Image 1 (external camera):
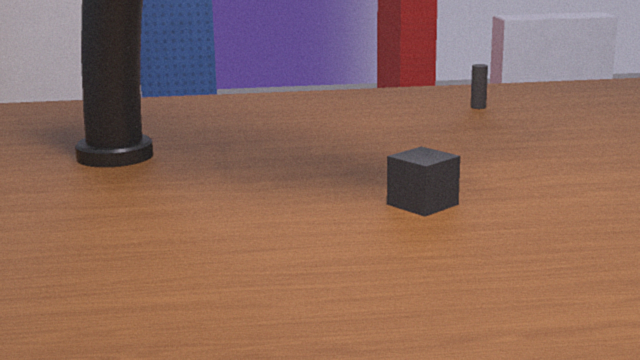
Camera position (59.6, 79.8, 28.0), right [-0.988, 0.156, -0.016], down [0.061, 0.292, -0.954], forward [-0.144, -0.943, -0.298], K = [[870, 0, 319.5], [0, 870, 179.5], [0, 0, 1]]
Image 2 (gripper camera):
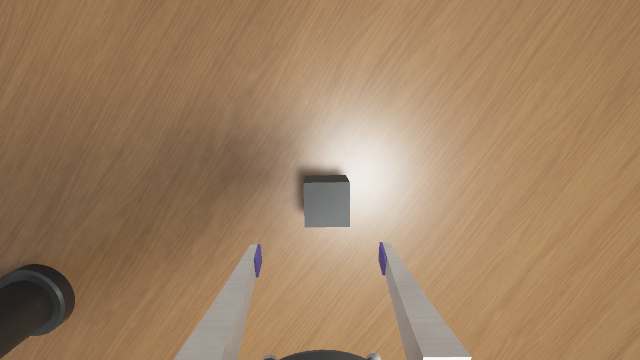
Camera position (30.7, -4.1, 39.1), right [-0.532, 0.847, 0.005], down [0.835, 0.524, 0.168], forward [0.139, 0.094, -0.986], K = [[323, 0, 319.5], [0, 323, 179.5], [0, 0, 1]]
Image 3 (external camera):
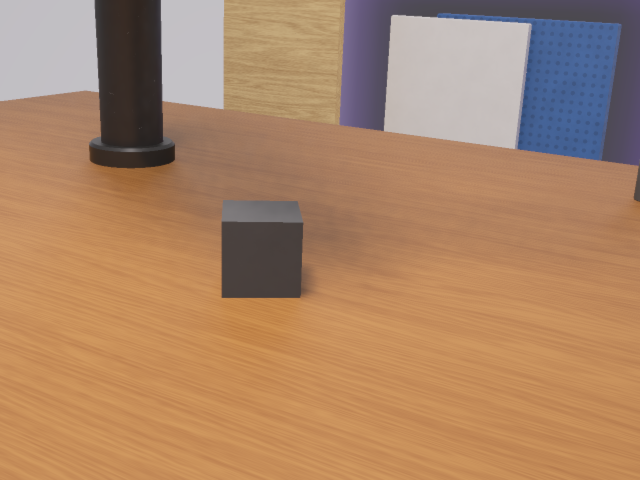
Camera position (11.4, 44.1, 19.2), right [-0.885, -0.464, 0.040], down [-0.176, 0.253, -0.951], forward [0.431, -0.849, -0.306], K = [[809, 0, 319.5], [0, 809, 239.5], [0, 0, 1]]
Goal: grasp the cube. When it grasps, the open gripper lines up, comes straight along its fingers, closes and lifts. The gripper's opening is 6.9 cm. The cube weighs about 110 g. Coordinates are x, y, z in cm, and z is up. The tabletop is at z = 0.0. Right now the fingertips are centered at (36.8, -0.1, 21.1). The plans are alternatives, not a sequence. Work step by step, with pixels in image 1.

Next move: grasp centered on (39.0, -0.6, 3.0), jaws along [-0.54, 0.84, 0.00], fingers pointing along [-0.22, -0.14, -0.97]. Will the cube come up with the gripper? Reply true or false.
Open fingertips: (378, 163) and (429, 178)
Their height above the table: 3.0 cm
Way in: a finger hits the cube at (422, 161).
Answer: false

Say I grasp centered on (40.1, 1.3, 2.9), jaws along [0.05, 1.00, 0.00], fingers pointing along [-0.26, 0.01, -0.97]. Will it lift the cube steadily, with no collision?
Open fingertips: (389, 168) and (403, 189)
Their height above the table: 2.9 cm
Way in: clear.
The fingers overlap it by 2.2 cm from their tips.
They only catch its edge, so the first finger pushes it aside.
Answer: No

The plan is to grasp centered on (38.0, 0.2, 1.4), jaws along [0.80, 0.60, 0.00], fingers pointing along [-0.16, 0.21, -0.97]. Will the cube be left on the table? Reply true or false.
Open fingertips: (392, 197) and (435, 180)
Their height above the table: 1.4 cm
Way in: clear.
The fingers overlap it by 3.9 cm from their tips.
Width at the pads: 5.0 cm
Once gripped, the pads press on it head-on.
Weight: about 110 g
Center of mass: (423, 180)
The pads can hold that.
Answer: false
